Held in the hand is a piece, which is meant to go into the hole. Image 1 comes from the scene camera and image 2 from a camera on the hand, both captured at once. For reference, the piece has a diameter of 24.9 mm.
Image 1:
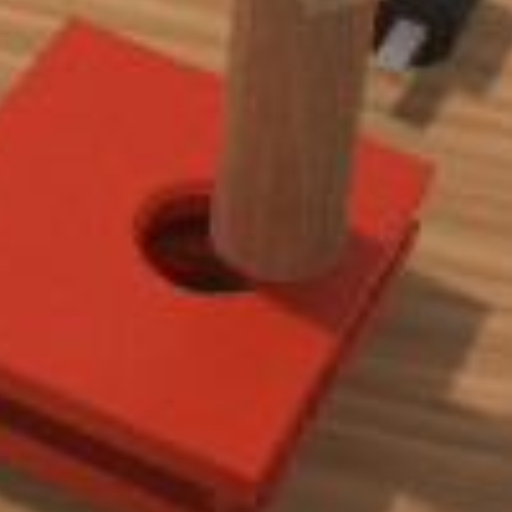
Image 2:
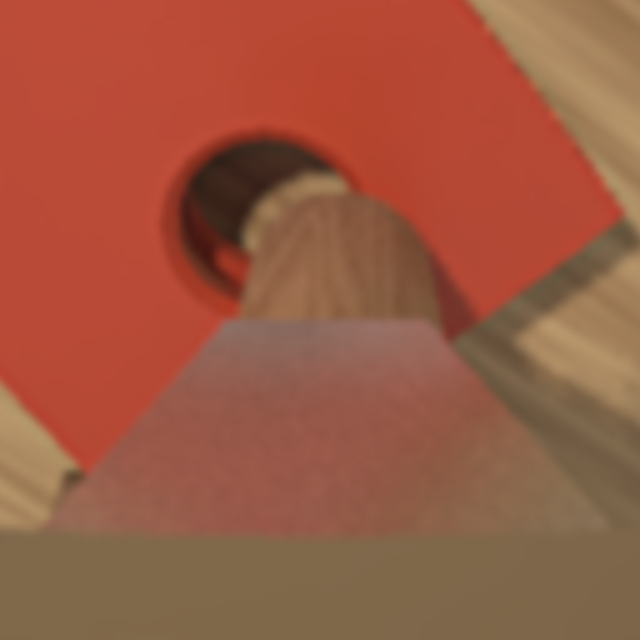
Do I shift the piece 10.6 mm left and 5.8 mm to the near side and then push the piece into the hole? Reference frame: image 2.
No. Swing the piece's rear end 5° to the far side, pivoting on its leading end. Then make that move, and guide it straight in.
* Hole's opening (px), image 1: (209, 236)
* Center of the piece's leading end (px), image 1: (277, 234)
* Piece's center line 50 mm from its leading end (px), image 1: (302, 18)
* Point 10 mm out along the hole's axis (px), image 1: (217, 197)
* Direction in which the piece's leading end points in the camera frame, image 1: [-0.09, 0.85, 0.52]
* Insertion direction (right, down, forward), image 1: [-0.15, 0.81, 0.57]
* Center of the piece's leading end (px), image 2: (340, 278)
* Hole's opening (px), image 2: (265, 229)
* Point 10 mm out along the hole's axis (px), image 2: (262, 255)
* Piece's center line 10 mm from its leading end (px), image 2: (339, 301)
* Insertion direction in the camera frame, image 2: [0.00, -0.21, 0.98]
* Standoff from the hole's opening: 2.8 mm
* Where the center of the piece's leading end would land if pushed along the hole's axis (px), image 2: (340, 271)
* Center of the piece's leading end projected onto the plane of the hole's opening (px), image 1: (274, 245)
